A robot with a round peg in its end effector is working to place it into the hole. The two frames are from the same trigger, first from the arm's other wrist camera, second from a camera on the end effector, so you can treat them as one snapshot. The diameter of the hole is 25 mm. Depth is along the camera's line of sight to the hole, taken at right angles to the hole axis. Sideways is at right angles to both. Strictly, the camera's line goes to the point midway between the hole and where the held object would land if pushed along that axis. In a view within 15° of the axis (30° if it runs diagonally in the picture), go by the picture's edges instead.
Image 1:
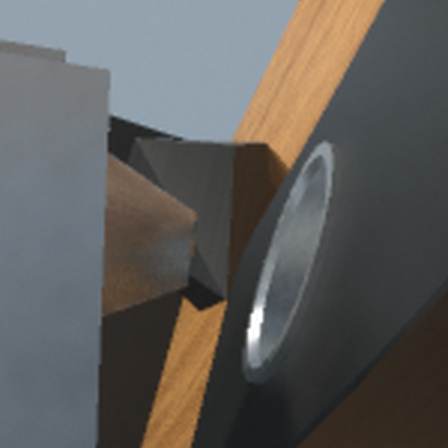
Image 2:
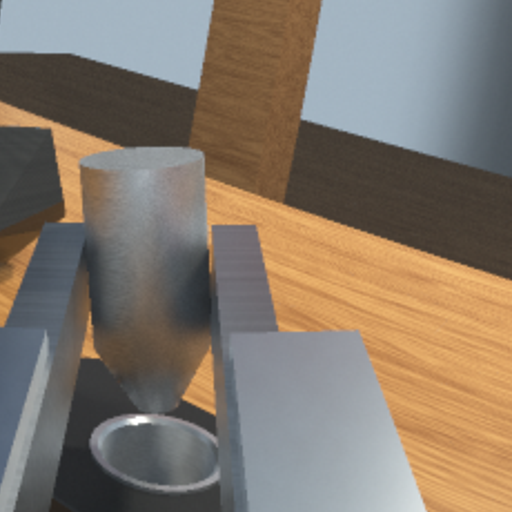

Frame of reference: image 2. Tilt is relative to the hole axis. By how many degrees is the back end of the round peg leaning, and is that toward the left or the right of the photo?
13°, toward the left.
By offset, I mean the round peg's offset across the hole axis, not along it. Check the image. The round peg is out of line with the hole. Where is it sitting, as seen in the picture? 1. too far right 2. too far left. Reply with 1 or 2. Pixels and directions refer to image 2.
2
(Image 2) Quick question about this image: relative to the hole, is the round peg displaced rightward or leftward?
It's displaced leftward.
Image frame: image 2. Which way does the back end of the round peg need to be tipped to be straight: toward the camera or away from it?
The back end needs to be tipped toward the camera.
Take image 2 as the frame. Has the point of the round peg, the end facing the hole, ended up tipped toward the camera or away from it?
Toward the camera
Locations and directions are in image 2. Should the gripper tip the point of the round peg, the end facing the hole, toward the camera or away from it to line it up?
Away from it
